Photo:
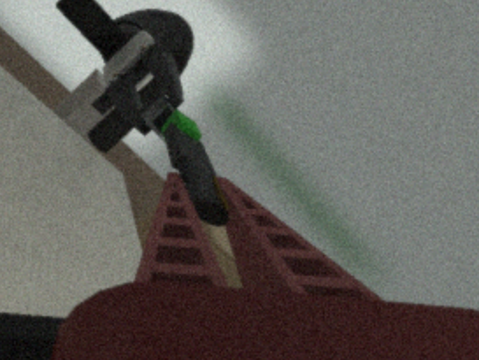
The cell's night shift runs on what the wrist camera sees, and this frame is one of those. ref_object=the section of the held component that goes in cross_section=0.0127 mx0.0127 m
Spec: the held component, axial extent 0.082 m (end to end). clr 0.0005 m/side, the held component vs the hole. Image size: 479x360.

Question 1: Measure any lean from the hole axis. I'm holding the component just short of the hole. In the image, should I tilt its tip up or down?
Down

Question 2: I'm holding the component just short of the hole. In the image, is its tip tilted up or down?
Up

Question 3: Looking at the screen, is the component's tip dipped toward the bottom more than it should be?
No

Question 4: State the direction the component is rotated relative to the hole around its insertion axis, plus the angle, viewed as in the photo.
counterclockwise, 13°

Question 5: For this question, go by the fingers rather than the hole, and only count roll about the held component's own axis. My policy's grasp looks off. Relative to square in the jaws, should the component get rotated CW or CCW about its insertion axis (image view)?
CCW

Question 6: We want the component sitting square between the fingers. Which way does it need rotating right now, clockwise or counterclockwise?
It needs rotating counterclockwise, by 28°.

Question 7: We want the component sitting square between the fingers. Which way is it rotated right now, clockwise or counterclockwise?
Right now it's rotated clockwise, by 28°.

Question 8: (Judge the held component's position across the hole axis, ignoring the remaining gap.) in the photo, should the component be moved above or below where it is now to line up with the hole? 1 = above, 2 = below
2

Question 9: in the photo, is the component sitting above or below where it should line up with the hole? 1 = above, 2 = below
1

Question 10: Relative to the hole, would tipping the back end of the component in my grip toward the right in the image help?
Yes

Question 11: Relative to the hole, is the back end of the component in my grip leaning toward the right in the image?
No

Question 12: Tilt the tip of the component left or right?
Left

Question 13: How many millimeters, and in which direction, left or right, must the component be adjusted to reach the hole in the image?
2.1 mm, left

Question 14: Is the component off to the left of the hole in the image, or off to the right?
It's off to the right.

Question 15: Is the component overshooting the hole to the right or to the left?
right
